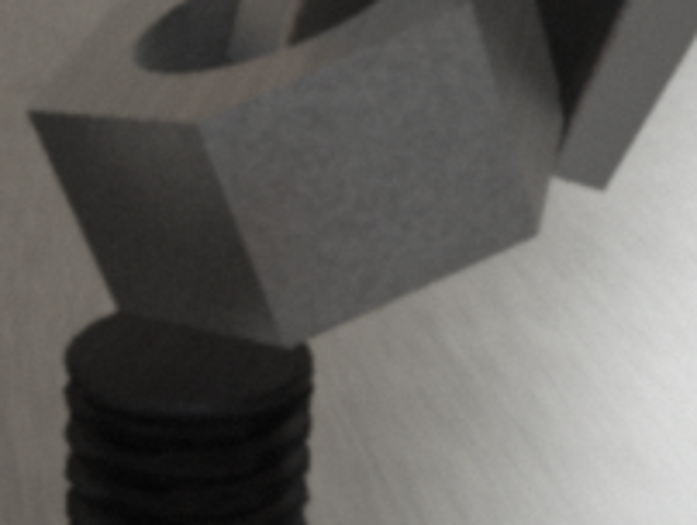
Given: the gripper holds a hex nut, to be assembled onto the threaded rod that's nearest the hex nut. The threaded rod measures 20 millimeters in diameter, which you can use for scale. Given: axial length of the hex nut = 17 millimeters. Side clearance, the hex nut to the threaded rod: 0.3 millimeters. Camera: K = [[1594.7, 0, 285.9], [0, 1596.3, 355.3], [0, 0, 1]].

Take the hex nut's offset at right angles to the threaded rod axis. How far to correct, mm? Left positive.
11 mm
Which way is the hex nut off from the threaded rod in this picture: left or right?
right
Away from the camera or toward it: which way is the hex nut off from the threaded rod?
away
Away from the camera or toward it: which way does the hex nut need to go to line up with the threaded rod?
toward
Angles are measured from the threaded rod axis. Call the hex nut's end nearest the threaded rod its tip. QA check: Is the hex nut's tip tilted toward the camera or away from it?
The tip is tilted 5° away from the camera.
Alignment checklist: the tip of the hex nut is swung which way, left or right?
right
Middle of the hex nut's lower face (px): (345, 213)
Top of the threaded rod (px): (190, 348)
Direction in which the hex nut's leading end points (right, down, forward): [0.33, 0.81, 0.48]
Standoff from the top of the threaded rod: 11 mm
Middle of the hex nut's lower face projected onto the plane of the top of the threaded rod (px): (336, 345)
